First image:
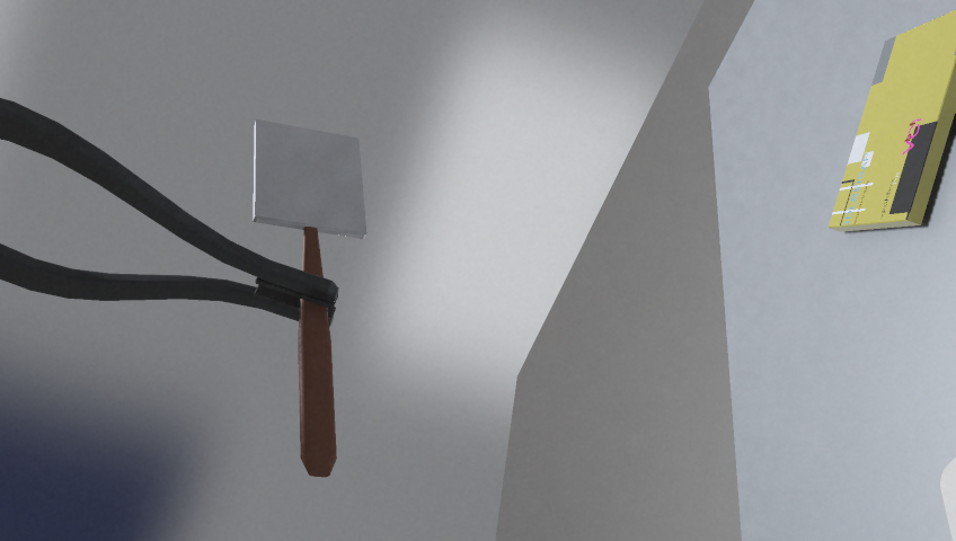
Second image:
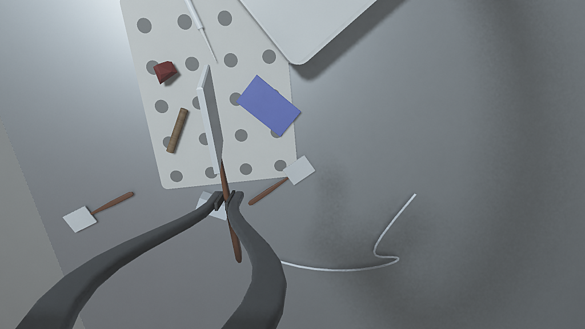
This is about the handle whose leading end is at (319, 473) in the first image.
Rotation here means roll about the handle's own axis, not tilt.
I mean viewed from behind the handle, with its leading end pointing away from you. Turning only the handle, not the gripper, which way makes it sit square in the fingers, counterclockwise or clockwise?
clockwise
